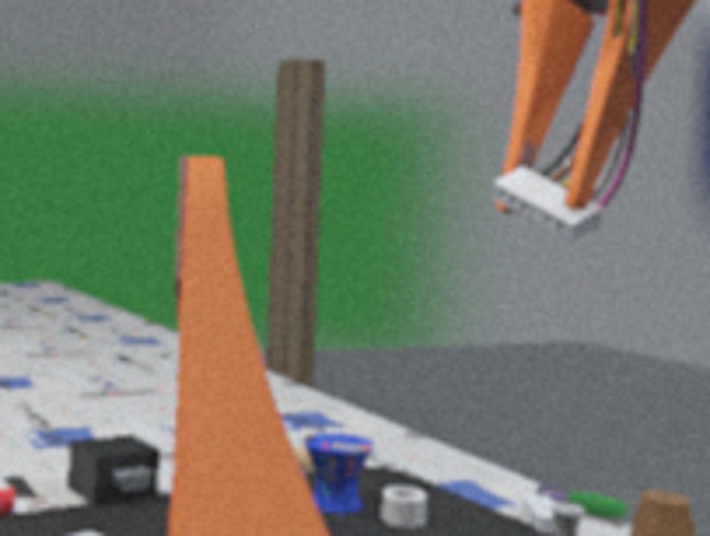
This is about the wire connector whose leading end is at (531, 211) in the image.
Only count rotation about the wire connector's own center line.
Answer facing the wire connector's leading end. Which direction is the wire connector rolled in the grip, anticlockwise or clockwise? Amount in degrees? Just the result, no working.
29° clockwise
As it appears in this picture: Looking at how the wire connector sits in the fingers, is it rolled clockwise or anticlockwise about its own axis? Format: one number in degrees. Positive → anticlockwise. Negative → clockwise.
-29
